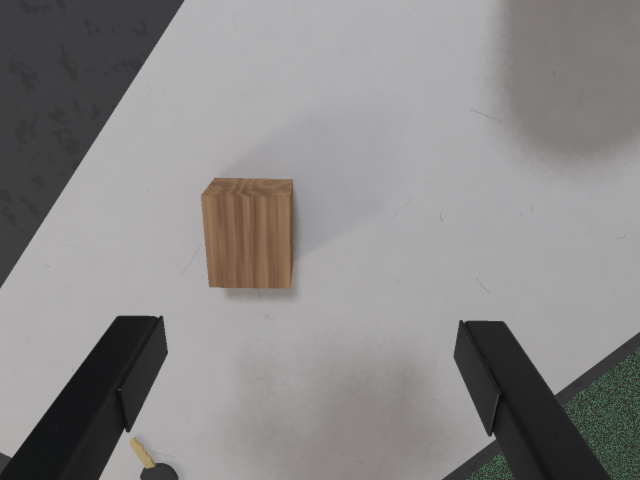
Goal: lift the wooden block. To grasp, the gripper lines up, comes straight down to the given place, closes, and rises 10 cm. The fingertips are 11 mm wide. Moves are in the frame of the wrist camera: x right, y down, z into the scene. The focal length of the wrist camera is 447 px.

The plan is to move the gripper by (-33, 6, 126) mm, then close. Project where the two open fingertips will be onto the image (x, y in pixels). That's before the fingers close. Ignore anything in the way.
(185, 295) and (320, 297)

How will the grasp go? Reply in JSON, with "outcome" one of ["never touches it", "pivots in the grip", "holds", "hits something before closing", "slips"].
{"outcome": "never touches it"}
